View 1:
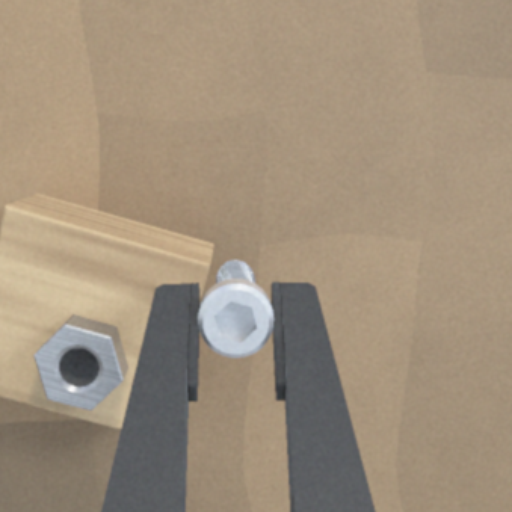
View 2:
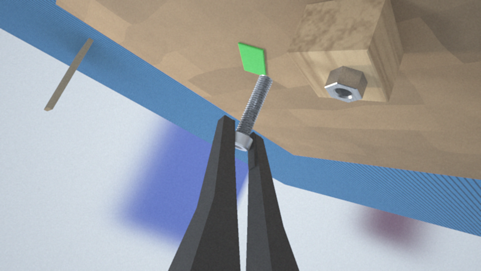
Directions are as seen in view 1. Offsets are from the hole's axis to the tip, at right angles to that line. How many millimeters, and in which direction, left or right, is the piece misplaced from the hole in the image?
35 mm, right
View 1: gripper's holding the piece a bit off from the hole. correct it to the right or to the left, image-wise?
to the left
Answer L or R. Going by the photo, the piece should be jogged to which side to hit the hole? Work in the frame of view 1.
L
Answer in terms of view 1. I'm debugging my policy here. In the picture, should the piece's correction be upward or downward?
Downward
